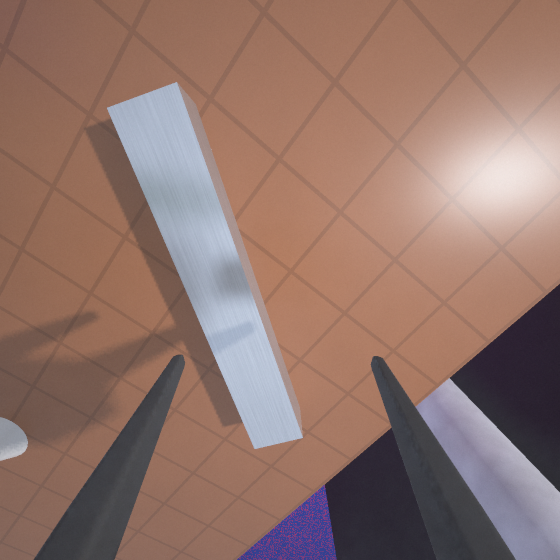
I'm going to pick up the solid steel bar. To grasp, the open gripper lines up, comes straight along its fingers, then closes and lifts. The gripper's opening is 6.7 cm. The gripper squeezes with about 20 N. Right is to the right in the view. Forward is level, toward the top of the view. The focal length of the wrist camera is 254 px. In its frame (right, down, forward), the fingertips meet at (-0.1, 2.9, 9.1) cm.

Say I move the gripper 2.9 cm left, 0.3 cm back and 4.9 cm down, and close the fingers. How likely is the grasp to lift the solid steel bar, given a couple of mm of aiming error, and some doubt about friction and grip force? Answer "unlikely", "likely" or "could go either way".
could go either way
